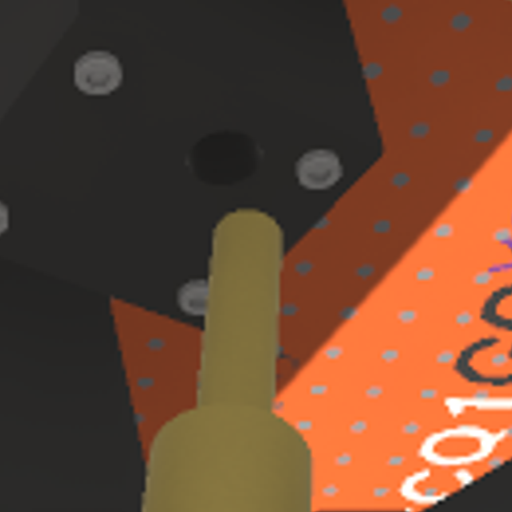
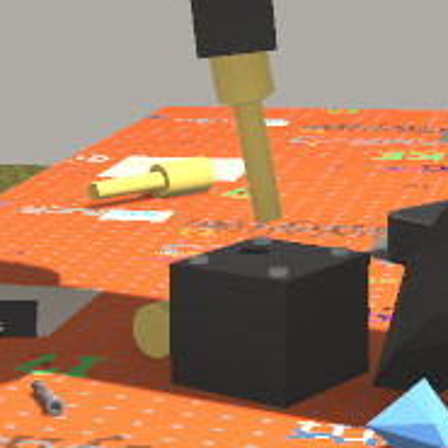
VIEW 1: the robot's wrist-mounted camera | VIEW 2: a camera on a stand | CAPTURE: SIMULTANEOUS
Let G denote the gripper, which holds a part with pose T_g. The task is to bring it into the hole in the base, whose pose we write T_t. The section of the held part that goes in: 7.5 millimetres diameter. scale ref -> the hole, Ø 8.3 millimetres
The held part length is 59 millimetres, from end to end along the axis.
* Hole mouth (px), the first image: (224, 158)
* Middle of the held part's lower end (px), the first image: (248, 237)
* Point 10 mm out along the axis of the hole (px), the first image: (234, 222)
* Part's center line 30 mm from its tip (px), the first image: (233, 427)
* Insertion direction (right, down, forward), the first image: [-0.10, -0.72, 0.69]
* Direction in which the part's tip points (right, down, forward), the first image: [0.06, -0.60, 0.80]
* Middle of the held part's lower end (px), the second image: (268, 217)
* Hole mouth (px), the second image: (253, 251)
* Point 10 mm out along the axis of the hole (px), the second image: (253, 214)
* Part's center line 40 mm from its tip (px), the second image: (242, 74)
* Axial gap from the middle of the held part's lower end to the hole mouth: 8.8 mm
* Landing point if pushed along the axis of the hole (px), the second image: (268, 249)
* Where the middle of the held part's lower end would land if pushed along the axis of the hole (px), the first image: (238, 182)

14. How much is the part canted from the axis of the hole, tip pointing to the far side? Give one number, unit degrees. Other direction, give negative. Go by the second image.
10

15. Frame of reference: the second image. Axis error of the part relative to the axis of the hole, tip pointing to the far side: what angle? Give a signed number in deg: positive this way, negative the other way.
10

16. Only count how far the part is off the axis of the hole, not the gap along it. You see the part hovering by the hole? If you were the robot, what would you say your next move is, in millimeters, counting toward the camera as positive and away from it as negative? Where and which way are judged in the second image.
+1.7 mm

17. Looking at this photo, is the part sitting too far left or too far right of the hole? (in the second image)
It's sitting too far right.

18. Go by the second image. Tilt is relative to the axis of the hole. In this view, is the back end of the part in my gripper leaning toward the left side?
Yes

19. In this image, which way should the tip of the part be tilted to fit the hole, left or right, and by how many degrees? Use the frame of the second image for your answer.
Left, 10 degrees
